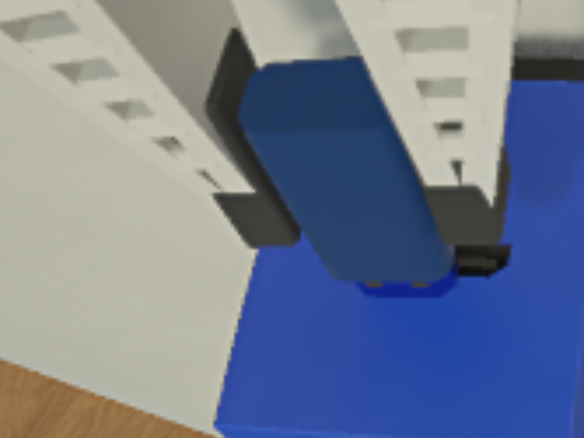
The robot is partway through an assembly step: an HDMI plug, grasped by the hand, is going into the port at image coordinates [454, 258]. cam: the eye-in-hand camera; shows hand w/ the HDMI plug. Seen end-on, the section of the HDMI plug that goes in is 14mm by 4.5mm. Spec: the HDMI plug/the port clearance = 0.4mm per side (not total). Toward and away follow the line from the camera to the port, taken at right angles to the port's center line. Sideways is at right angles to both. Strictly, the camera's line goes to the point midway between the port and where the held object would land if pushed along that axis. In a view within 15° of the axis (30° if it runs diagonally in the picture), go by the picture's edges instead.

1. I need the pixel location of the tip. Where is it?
(405, 282)

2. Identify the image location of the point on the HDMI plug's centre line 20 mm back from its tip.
(371, 209)

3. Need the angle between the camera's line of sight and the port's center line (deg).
32

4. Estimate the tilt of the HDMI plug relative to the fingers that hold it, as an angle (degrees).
4

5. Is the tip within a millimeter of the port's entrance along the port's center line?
yes

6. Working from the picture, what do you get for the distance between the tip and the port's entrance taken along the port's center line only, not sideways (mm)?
0.5

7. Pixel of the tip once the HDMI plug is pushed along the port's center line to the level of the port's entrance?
(406, 284)

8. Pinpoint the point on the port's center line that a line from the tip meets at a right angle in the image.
(454, 256)

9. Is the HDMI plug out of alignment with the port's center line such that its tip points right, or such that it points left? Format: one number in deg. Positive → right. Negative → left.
-1

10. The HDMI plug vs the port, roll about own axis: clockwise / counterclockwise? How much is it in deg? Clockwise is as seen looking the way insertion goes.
3° counterclockwise

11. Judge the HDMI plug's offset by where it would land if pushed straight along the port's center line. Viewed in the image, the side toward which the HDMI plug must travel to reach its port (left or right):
Right

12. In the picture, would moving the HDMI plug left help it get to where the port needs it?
No

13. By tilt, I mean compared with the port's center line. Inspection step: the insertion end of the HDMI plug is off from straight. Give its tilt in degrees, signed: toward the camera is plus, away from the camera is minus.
-4°

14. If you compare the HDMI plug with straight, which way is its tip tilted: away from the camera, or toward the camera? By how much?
Away from the camera, 4 degrees
